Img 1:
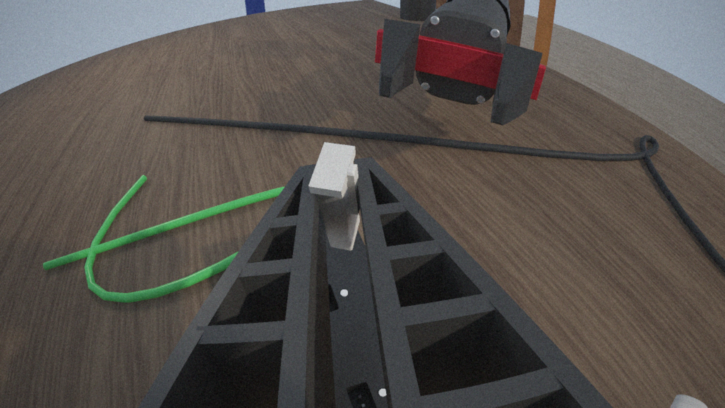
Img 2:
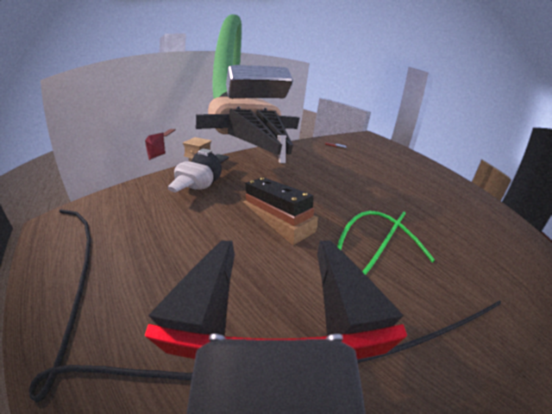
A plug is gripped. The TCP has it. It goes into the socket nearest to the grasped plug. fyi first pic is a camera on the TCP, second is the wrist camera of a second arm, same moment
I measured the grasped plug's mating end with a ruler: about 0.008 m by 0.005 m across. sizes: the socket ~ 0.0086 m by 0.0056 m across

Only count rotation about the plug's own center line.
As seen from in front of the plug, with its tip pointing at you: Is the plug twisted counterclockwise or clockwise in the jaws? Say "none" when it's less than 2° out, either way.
counterclockwise
